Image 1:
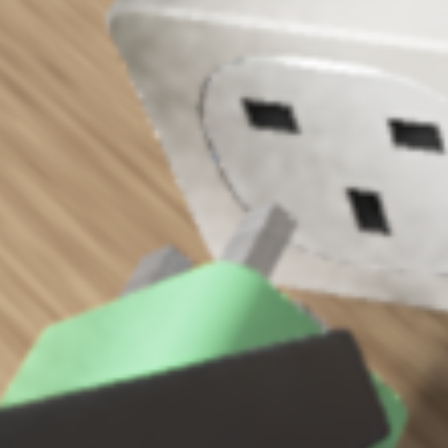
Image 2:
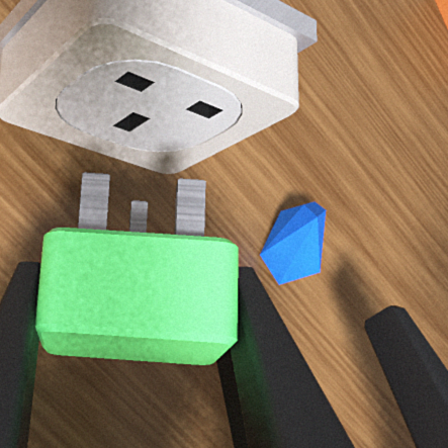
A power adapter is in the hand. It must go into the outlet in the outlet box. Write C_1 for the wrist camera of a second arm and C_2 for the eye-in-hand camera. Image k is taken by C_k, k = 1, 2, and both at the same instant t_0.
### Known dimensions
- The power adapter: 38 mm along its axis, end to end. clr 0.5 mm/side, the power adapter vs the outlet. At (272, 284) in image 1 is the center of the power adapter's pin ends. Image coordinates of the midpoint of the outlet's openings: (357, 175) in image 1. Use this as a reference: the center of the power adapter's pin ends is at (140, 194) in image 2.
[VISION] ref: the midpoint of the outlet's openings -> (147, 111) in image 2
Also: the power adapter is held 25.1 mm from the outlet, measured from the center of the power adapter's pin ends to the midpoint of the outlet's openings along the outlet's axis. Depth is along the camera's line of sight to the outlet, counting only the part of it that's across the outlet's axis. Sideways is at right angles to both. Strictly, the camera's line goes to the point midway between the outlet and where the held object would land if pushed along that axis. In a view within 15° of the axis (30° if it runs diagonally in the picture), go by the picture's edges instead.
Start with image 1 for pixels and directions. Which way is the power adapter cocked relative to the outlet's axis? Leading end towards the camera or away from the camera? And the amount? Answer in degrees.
0 deg
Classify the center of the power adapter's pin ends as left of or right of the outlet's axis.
left
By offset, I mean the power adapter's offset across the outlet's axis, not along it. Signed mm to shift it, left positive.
-4 mm
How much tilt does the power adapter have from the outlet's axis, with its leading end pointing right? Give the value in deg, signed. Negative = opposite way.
1
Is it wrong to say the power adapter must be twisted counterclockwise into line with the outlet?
Yes
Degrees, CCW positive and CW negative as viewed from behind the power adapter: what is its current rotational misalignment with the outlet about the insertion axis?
32°
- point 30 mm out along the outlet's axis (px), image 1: (285, 326)
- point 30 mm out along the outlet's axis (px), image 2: (143, 219)
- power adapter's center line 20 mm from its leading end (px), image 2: (136, 272)
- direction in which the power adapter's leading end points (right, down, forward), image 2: [0.07, -0.96, 0.28]
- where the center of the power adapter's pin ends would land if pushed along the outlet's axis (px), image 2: (144, 103)
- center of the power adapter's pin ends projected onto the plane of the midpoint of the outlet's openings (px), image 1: (334, 159)
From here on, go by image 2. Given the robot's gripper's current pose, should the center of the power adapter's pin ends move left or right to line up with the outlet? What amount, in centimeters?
0.1 cm right
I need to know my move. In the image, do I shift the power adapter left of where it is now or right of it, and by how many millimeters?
Right of it, 1 mm
